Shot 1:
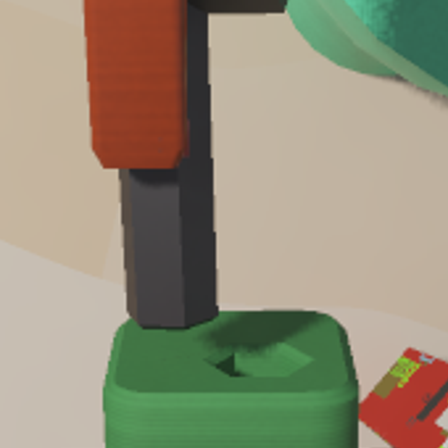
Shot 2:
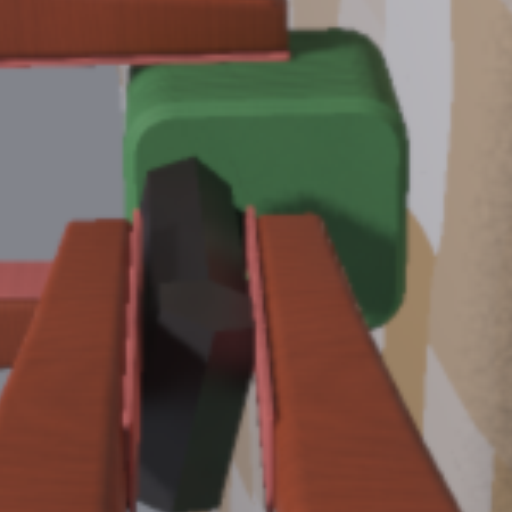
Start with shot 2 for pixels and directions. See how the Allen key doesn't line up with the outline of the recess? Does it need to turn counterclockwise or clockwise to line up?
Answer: counterclockwise
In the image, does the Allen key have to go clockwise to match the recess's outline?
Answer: No.
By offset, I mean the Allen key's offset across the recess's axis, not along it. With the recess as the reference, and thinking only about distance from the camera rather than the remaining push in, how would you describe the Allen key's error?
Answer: Closer to the camera than the target
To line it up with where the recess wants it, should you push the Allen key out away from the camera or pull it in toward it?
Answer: Push out
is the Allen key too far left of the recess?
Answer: yes
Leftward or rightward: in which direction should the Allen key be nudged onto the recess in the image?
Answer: Rightward
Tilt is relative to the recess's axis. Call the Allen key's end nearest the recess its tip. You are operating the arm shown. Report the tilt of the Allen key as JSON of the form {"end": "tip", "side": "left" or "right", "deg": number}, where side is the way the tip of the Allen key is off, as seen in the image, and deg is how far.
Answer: {"end": "tip", "side": "left", "deg": 2}
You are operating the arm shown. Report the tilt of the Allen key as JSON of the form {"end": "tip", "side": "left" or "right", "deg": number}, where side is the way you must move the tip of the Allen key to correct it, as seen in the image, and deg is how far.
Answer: {"end": "tip", "side": "right", "deg": 2}
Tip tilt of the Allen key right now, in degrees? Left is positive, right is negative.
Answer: +2°
